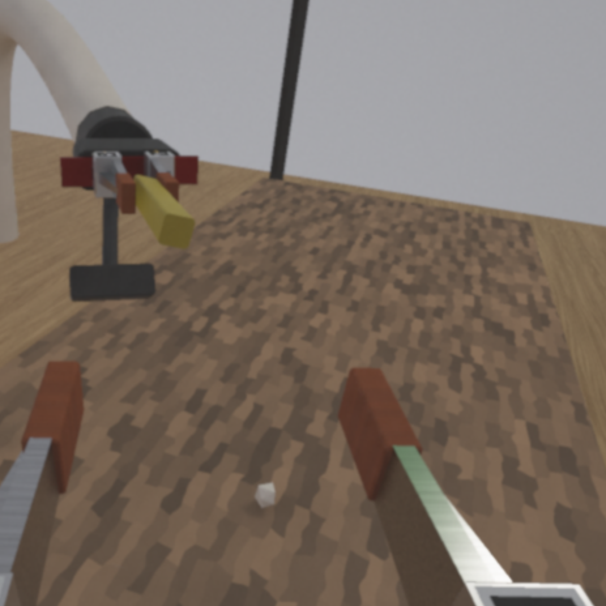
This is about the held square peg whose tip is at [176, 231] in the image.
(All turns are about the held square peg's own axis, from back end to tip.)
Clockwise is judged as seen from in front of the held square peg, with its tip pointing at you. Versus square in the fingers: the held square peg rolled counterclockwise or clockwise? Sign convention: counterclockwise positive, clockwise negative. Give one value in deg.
-14
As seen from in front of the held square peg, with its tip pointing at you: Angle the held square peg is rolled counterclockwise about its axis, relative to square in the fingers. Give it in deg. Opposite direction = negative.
-14
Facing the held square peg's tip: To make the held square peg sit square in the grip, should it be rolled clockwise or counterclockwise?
counterclockwise
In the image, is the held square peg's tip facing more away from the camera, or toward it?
toward
